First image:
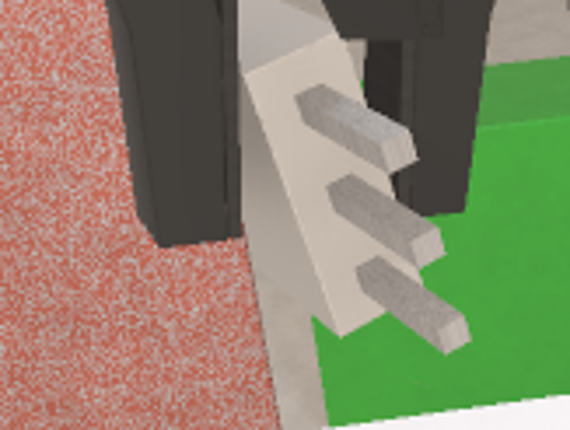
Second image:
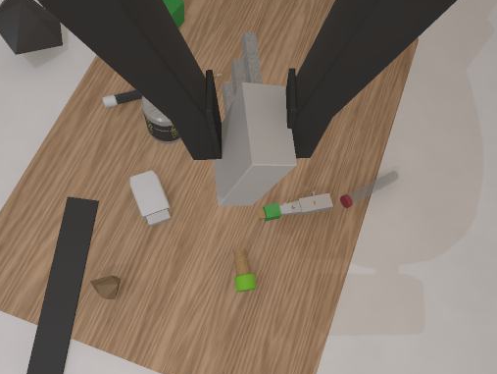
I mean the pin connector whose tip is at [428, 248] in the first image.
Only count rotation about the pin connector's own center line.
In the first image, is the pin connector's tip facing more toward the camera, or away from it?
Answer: toward

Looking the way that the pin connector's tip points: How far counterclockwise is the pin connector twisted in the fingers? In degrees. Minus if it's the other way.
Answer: -19
